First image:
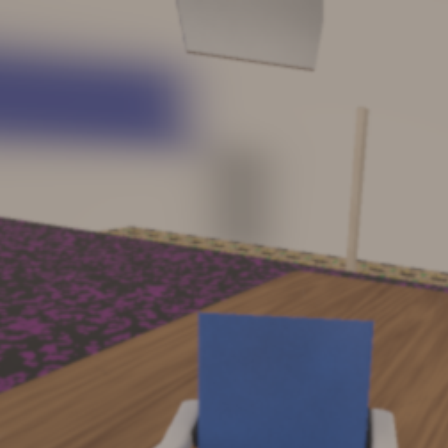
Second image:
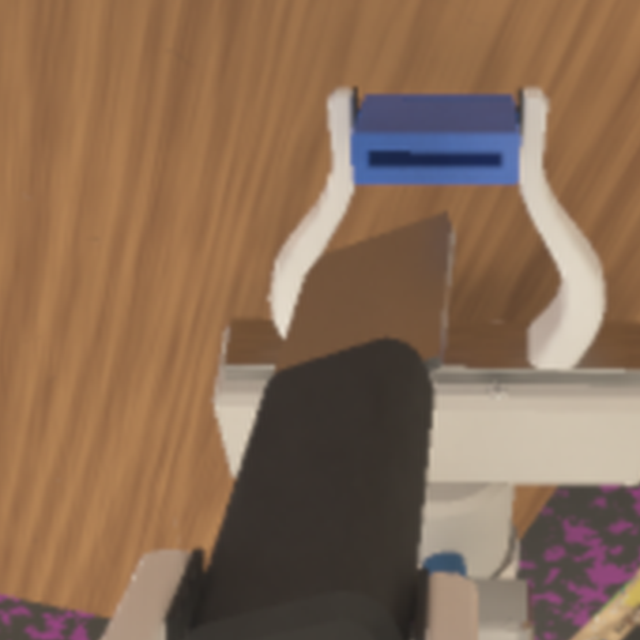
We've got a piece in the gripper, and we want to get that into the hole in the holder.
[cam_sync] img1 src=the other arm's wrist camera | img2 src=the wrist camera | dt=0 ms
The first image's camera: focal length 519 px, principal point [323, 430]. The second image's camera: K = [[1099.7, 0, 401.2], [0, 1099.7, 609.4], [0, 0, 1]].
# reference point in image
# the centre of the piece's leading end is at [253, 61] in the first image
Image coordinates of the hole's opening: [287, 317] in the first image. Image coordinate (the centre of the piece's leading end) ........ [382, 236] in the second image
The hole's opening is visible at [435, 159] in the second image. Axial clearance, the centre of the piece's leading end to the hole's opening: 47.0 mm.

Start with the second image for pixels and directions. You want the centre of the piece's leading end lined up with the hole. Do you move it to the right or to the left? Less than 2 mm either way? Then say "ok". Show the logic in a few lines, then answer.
Tip at [382, 236], hole at [435, 159]
Gap along the axis ≈ 47.0 mm
Pushed straight in, it lands at [395, 166]
Its miss has a component of 39.1 px to the left
Scale that way ≈ 4.76 px/mm
Offset = 39.1 / 4.76 = 8.2 mm
Answer: right
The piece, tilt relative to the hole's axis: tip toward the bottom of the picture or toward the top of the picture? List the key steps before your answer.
Tip at [382, 236]
50 mm back along its center line: [351, 382]
If it were straight, that would be at [360, 348]
The difference has a component of 34.9 px toward the bottom of the picture
At about 6.67 px/mm, that's 34.9 / 6.67 = 5.2 mm
Its rear end leans asin(5.2 / 50) = 6° that way, so its tip points toward the top of the picture
Answer: up
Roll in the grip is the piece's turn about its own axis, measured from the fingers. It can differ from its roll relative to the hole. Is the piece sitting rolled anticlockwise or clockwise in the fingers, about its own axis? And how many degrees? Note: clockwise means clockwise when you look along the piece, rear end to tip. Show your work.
Across its tip, its midline runs from [320, 257] to [447, 213]
Square in the fingers, that would run from [314, 230] to [450, 242]
So it's rolled about 25° anticlockwise
Answer: anticlockwise, 25 degrees
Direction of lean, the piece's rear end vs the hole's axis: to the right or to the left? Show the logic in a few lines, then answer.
Tip at [382, 236]
50 mm back along its center line: [351, 382]
If it were straight, that would be at [360, 348]
The difference has a component of 10.0 px to the left
At about 7.08 px/mm, that's 10.0 / 7.08 = 1.4 mm
Its rear end leans asin(1.4 / 50) = 2° that way, so its tip points to the right
Answer: left
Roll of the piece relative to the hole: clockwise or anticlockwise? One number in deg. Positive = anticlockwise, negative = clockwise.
20
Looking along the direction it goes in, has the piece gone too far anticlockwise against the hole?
Yes
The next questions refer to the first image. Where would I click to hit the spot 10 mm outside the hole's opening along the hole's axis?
[289, 267]
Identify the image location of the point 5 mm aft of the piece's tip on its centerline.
[252, 30]
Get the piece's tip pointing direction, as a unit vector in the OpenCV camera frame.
[-0.02, 0.96, 0.29]
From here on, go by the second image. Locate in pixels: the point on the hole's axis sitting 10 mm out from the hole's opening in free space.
[433, 172]
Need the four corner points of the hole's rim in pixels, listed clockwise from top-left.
[367, 151], [503, 151], [502, 167], [367, 166]
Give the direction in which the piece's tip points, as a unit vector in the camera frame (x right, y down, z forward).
[0.07, -0.67, 0.74]
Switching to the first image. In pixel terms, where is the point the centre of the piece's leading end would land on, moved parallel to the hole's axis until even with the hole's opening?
[247, 315]
